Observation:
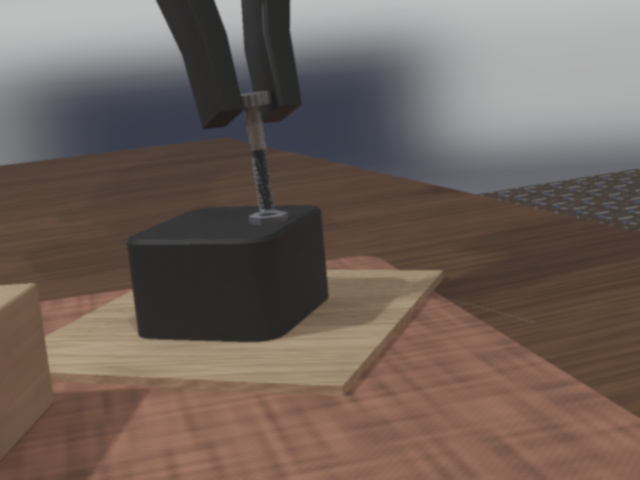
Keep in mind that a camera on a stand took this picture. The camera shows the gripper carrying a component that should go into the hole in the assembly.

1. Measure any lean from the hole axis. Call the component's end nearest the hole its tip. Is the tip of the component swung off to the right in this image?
Yes.
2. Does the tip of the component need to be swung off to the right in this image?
No.
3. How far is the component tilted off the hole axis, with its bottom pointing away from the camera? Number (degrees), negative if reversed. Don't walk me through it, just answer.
1
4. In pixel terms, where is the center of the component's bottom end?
[267, 210]
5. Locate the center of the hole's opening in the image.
[268, 214]
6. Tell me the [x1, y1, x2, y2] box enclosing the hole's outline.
[258, 212, 277, 216]
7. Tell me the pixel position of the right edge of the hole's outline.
[277, 213]
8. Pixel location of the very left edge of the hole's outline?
[258, 215]
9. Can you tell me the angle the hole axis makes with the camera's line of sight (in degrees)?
80
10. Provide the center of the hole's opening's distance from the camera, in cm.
36.0 cm
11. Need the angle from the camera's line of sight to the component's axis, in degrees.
79
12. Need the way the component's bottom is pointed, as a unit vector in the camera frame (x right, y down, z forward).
[0.13, 0.97, 0.21]
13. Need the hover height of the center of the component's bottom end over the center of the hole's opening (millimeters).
1.6
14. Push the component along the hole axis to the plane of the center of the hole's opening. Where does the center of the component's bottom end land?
[267, 214]
